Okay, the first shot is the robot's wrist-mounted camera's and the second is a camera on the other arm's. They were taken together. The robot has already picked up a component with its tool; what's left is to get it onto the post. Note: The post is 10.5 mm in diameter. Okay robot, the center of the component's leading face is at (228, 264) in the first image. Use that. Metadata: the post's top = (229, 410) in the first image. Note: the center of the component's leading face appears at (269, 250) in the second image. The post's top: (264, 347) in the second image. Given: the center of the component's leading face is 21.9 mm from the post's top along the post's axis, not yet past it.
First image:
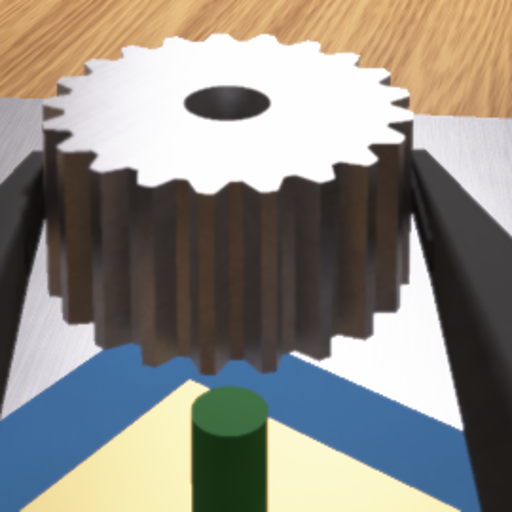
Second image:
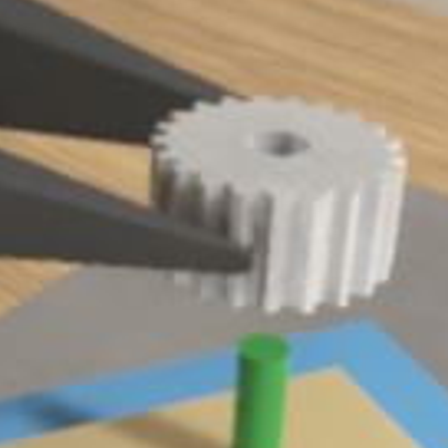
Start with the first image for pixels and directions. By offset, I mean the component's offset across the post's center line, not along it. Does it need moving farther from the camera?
Yes.
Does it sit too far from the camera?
No.
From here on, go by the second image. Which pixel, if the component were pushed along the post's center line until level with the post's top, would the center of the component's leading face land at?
(261, 346)
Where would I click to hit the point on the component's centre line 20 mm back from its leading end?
(277, 155)
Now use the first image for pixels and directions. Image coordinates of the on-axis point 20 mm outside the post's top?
(228, 274)
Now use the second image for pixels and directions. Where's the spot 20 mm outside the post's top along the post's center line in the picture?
(272, 260)
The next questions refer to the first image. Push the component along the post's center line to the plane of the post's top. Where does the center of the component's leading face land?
(229, 414)
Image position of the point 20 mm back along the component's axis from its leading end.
(227, 121)
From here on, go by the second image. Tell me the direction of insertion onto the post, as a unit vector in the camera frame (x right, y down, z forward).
[-0.04, 0.88, 0.48]
